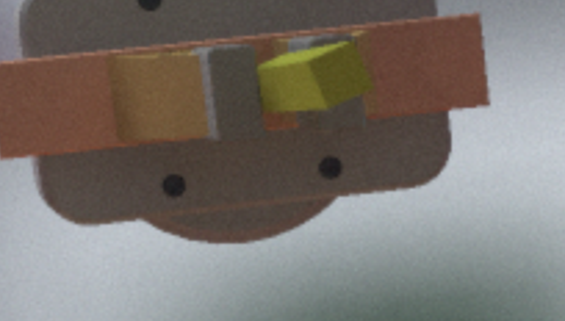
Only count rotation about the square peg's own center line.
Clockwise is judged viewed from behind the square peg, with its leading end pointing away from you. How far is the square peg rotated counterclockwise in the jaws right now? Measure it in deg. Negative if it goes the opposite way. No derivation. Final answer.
-17
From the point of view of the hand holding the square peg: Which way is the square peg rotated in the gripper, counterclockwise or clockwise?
Clockwise
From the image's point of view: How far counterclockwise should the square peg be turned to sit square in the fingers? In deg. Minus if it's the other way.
-17
